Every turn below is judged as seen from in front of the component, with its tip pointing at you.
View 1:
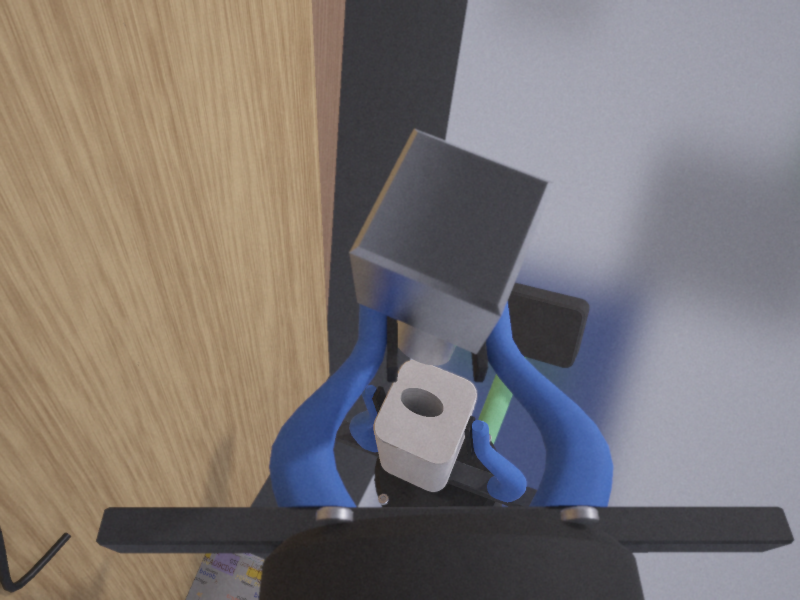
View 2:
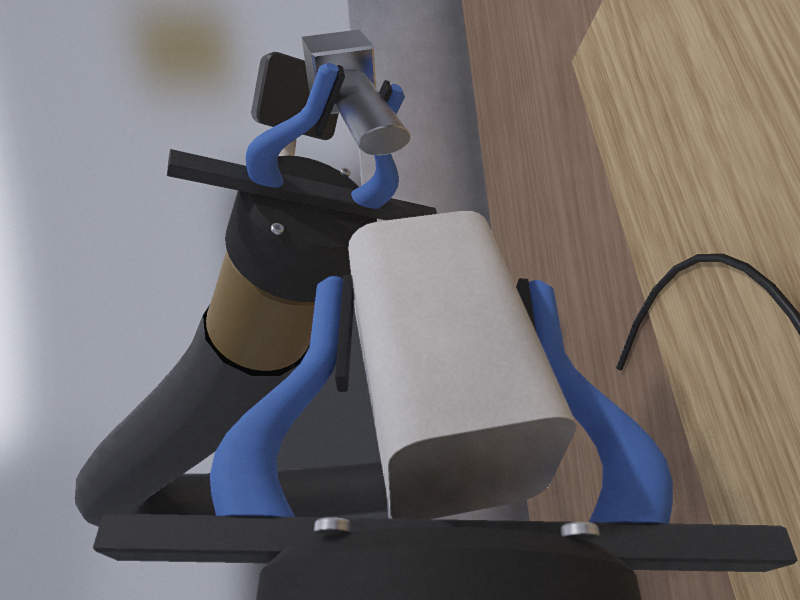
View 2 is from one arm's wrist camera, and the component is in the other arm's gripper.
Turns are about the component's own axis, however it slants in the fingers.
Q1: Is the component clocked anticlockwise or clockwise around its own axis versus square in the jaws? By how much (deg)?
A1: 24° anticlockwise
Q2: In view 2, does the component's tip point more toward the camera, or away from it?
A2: toward
